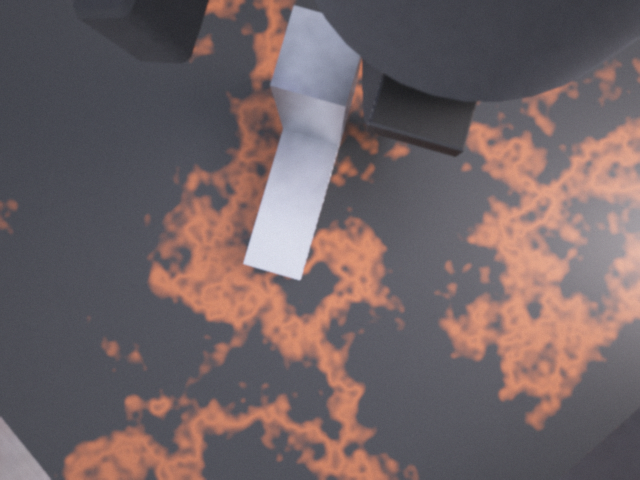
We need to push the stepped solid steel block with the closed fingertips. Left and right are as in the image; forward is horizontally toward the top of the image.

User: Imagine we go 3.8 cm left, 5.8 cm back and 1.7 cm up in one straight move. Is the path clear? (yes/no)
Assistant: no
